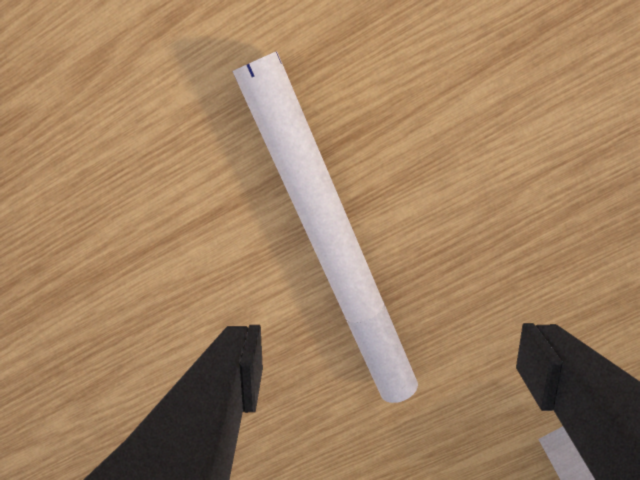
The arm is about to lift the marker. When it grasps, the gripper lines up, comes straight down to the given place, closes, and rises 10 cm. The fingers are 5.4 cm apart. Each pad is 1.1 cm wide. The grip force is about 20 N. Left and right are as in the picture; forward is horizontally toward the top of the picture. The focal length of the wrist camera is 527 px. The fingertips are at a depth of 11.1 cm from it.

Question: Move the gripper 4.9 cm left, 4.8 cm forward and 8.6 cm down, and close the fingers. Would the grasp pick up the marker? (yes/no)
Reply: no

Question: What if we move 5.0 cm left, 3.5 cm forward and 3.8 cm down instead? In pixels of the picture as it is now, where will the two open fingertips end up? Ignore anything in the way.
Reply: [73, 144] and [286, 143]

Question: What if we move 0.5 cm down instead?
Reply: [264, 335] and [510, 333]

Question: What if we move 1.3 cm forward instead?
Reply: [259, 292] and [526, 291]

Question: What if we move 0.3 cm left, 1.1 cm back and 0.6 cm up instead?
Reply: [248, 409] and [508, 407]
